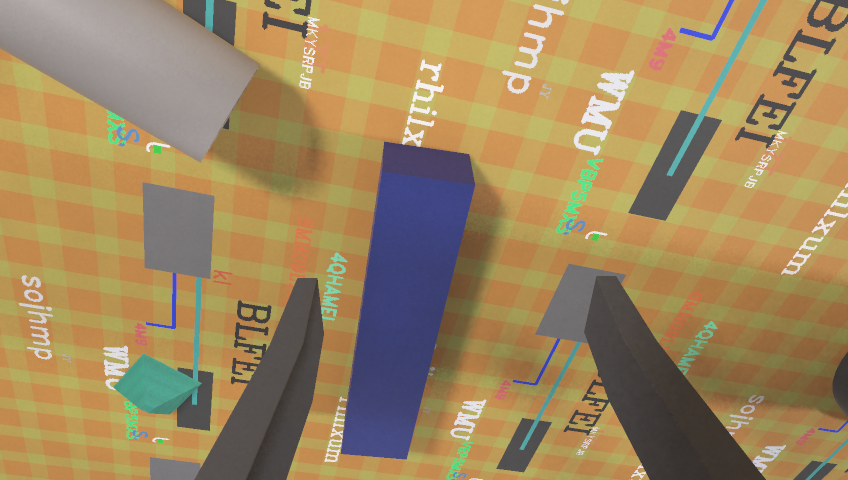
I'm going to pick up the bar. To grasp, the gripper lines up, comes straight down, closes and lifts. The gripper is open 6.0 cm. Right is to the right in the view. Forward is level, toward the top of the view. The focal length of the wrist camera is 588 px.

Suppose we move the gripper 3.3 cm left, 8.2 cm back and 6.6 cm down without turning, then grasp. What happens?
The fingers miss it, and close on air.

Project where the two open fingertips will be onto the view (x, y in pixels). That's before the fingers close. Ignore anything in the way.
(277, 356) and (430, 354)

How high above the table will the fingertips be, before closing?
2.8 cm

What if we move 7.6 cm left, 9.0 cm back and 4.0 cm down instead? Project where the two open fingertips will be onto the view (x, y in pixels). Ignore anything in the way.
(148, 426) and (314, 424)

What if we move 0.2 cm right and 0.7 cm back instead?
(331, 331) and (591, 329)
